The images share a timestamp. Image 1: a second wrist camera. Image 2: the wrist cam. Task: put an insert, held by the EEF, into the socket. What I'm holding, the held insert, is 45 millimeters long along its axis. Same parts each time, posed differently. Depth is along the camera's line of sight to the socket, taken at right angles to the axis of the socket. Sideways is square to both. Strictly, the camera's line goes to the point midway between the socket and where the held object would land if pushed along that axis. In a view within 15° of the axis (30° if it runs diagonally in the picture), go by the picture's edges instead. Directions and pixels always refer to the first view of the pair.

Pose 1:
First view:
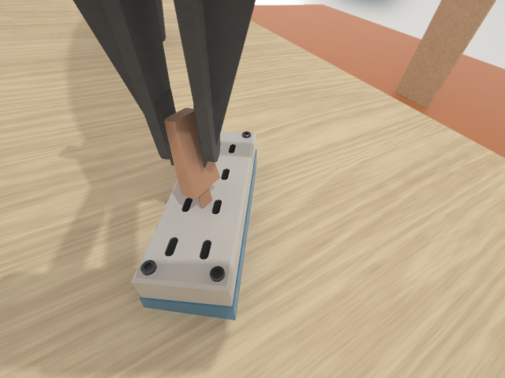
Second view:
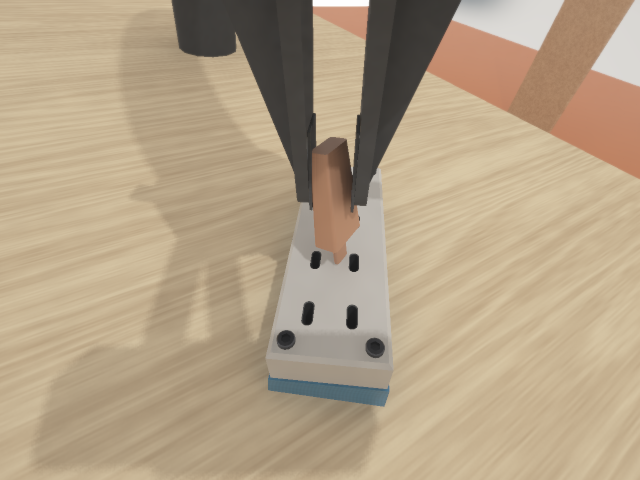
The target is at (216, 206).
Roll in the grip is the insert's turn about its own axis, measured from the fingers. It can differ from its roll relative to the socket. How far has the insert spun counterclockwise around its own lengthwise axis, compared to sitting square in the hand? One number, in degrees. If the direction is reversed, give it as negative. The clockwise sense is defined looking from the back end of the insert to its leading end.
-27
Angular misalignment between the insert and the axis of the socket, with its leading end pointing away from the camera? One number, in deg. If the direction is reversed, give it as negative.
-8
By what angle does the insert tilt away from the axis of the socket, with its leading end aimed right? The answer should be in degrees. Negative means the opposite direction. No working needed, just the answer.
4

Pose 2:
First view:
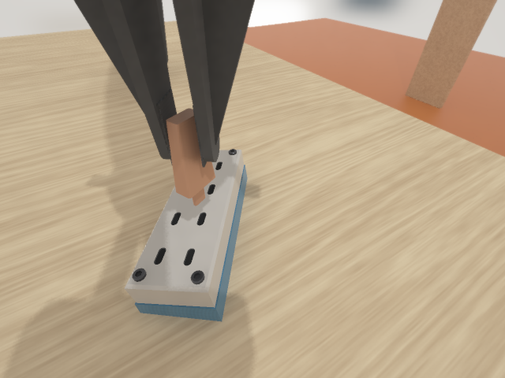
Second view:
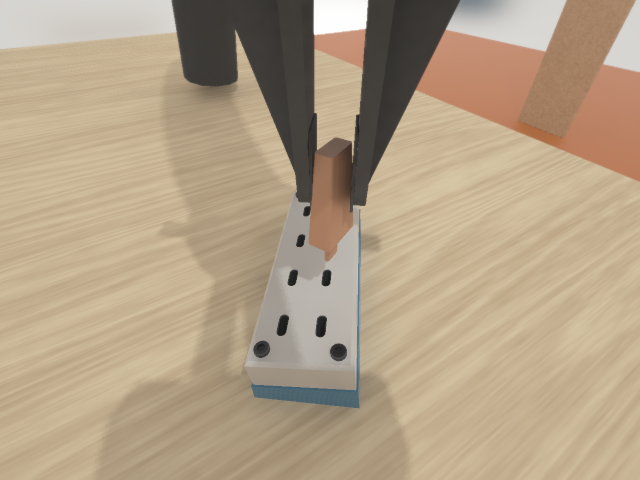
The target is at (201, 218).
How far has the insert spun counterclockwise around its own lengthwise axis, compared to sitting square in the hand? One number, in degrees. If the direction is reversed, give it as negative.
-27
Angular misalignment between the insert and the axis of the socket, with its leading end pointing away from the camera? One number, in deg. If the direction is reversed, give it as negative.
3
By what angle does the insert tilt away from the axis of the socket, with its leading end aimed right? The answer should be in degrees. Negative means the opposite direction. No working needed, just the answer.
-5

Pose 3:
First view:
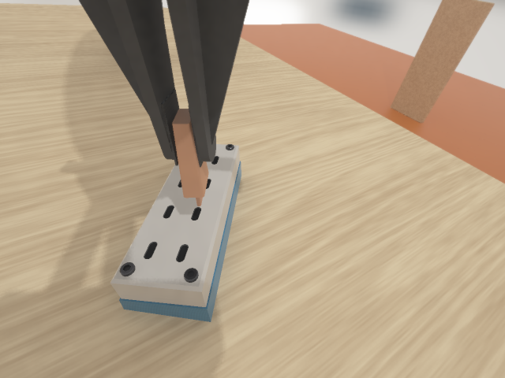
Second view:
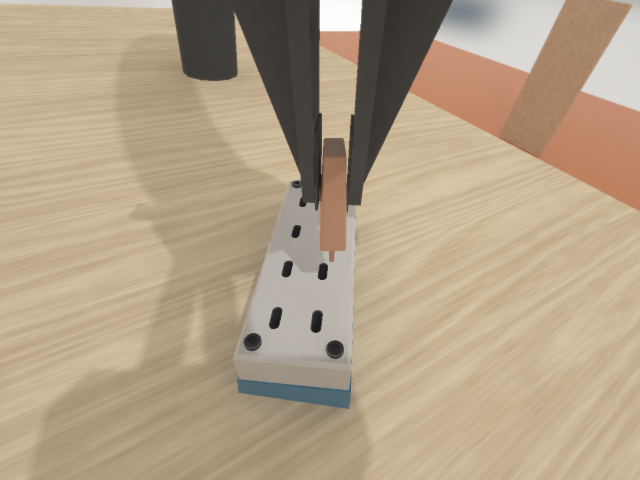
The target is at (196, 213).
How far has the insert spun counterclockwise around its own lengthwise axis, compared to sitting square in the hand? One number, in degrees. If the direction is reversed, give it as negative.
6
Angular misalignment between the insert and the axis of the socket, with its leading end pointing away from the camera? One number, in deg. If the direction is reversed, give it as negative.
0
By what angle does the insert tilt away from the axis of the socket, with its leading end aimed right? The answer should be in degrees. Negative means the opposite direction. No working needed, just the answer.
0
